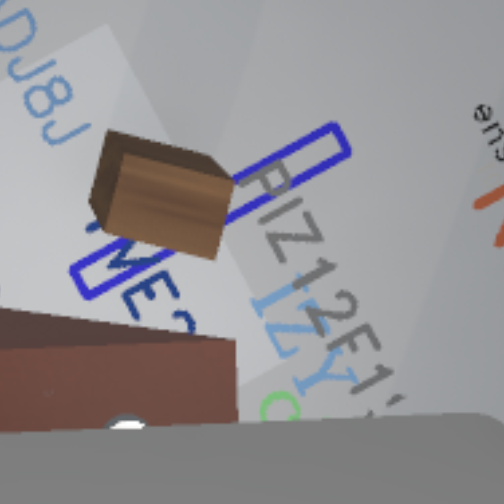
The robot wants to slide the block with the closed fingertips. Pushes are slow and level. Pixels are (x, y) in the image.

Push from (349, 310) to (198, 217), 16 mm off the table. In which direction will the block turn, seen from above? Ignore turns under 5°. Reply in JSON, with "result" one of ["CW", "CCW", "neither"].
{"result": "neither"}

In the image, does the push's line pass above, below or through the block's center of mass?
Through it

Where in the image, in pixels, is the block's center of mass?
(158, 192)

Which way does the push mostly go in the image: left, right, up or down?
left
